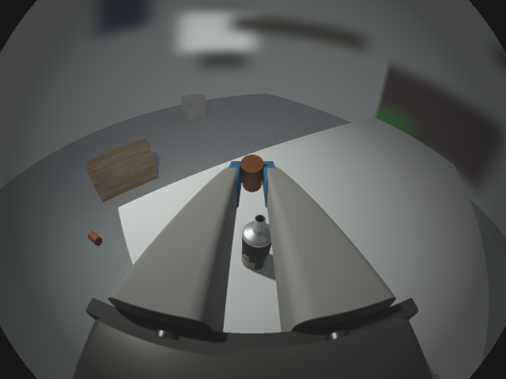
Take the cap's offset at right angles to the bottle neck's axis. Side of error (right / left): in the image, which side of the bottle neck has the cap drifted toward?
Left

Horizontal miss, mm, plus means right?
-11 mm

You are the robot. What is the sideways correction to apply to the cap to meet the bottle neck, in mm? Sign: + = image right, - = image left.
+11 mm

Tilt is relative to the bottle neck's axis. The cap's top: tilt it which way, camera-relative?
Away from the camera.

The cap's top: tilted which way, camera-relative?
Toward the camera.
